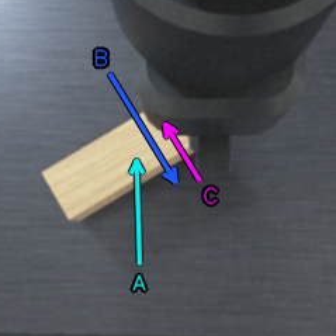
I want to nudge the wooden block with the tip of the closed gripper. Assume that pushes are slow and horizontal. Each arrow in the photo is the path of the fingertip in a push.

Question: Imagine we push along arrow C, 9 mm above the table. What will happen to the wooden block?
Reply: It slides, and turns counterclockwise by about 35° (seen from above).

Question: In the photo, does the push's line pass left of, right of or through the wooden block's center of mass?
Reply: Right of it

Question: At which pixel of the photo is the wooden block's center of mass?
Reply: (124, 159)

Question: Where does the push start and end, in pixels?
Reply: From (199, 179) to (165, 124)
